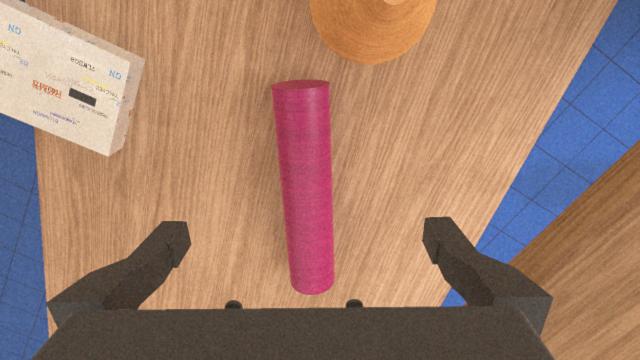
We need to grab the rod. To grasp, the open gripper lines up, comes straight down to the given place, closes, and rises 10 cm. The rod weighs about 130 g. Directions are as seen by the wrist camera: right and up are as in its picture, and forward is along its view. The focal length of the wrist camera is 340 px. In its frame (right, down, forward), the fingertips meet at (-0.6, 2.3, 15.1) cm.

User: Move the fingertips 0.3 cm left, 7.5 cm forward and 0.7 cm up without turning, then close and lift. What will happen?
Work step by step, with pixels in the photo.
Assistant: Open fingertips: (228, 204) and (384, 201)
Their height above the table: 3.2 cm
Way in: clear.
The fingers overlap it by 0.4 cm from their tips.
They meet a corner or a slope.
That's too steep for friction to hold.
Answer: It slips out of the fingers as they lift.

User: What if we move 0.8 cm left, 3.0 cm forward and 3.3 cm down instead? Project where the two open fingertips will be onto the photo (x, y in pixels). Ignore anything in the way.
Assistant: (196, 285) and (391, 282)

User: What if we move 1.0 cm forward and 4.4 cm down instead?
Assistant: (197, 322) and (416, 320)

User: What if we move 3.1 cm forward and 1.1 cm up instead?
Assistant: (211, 202) and (405, 199)

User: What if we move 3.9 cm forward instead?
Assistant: (216, 222) and (401, 219)
